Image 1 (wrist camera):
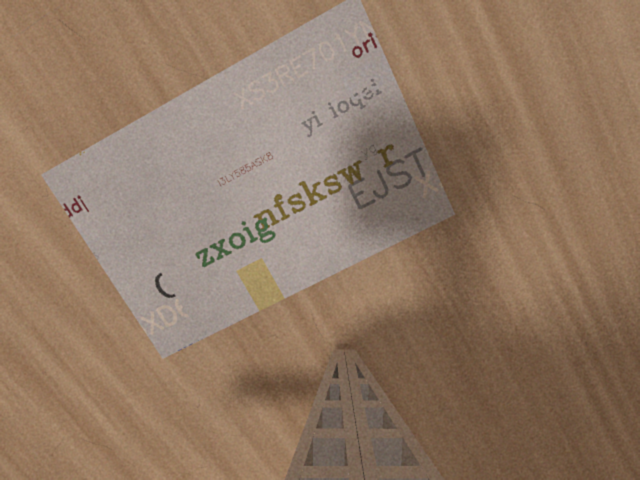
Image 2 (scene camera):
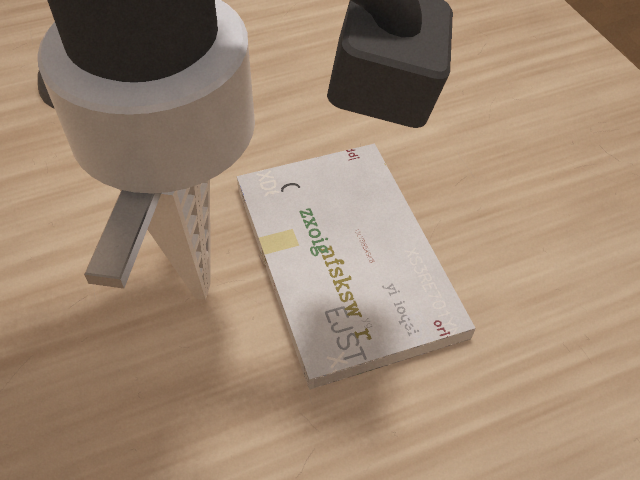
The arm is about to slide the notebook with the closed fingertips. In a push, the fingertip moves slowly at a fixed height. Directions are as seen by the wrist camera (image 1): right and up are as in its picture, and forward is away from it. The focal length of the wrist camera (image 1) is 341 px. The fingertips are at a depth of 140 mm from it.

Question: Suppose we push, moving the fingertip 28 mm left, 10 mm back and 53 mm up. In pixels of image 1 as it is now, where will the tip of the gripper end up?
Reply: (271, 225)

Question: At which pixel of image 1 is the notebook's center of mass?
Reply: (253, 193)

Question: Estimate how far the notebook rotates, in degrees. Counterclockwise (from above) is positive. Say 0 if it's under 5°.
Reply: 0

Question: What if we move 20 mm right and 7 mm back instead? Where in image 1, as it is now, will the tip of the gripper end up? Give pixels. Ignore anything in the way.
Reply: (397, 360)

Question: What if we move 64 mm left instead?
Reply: (189, 355)

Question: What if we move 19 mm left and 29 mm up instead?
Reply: (296, 284)

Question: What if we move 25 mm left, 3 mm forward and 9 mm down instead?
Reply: (282, 375)
